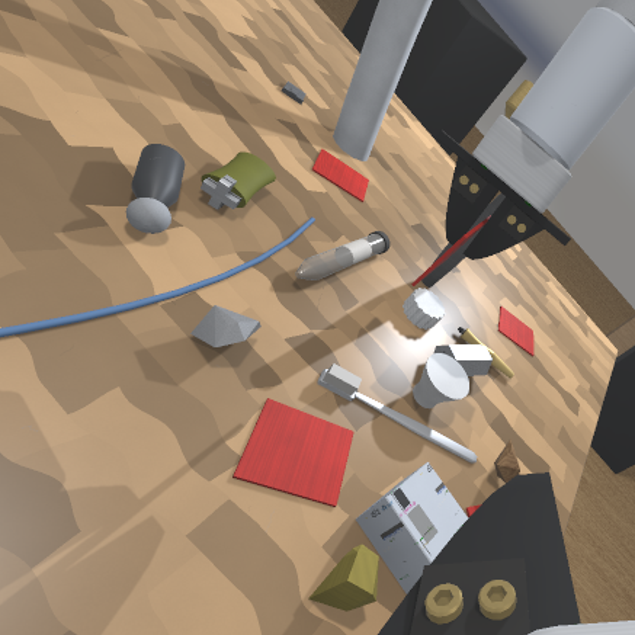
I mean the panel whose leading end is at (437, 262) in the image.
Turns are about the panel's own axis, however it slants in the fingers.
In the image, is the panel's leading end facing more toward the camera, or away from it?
Toward
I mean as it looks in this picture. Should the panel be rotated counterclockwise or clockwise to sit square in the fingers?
Counterclockwise
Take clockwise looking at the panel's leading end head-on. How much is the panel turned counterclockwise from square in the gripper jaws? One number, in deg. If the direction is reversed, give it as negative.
-10.6
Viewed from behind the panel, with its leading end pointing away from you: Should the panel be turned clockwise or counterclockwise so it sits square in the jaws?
Clockwise
